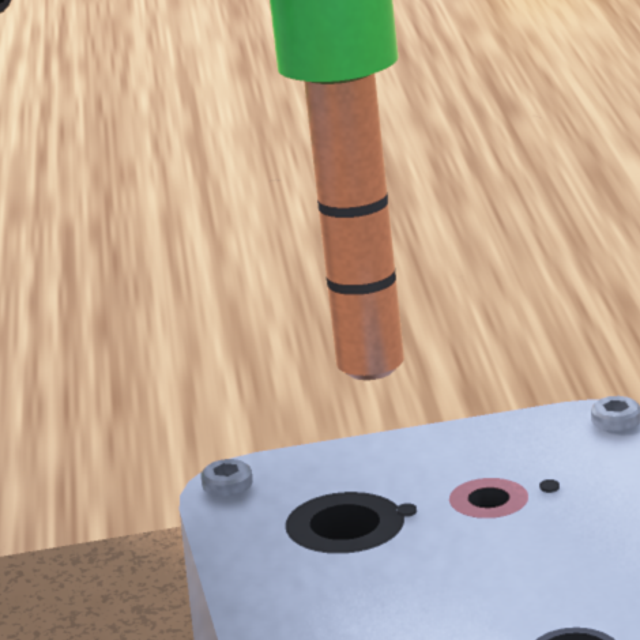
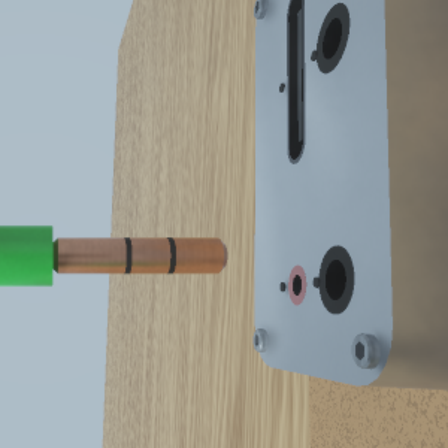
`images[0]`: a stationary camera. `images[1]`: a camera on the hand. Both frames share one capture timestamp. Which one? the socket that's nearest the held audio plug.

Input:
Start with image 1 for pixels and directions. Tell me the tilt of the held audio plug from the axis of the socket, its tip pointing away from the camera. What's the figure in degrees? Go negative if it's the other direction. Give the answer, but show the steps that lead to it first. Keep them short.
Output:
If it were straight, the held audio plug would be seen about 63° from end-on
It's seen about 65° from end-on
Its rear end leans 65 - 63 = 2° away from the camera, so its tip points toward the camera
=> -2

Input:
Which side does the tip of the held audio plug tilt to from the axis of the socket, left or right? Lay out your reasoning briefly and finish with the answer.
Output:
Tip at (371, 370)
30 mm back along its center line: (337, 62)
If it were straight, that would be at (349, 65)
The difference has a component of 11.0 px left
At about 11.35 px/mm, that's 11.0 / 11.35 = 1.0 mm
Its rear end leans asin(1.0 / 30) = 2° that way, so its tip points right
=> right

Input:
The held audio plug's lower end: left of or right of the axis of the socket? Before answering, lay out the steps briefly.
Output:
Tip at (371, 370), socket at (344, 522)
Gap along the axis ≈ 17.9 mm
Pushed straight in, it lands at (383, 535)
Its miss has a component of 37.3 px right
Scale that way ≈ 10.31 px/mm
Offset = 37.3 / 10.31 = 3.6 mm
=> right

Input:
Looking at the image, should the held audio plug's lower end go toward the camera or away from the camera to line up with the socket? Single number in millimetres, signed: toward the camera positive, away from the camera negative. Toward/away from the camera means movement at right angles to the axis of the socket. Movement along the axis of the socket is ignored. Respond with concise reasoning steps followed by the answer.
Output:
Image 1: tip at (371, 370), socket at (344, 522)
Image 2: tip at (223, 255), socket at (335, 279)
Let g be the gap along the axis, d the offset away from image 1's camera, and s the offset to the right in image 1
s ≈ 3.6 mm
In image 1 it looks 13.8 mm out along the axis: 0.86 g + 0.51 d = 13.8
In image 2 it looks -3.4 mm across the axis (down is positive): 1.0 d - 0.09 s = -3.4
Solving: g = 17.9 mm, d = -3.1 mm
=> -3.1

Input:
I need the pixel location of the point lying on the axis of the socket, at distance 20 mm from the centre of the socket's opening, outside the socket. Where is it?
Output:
(330, 338)

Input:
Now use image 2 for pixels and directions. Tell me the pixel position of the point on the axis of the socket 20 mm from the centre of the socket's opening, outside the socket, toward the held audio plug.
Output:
(216, 274)

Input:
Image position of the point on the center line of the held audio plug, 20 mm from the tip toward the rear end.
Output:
(109, 255)

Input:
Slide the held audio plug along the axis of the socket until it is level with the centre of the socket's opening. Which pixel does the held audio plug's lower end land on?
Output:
(326, 260)
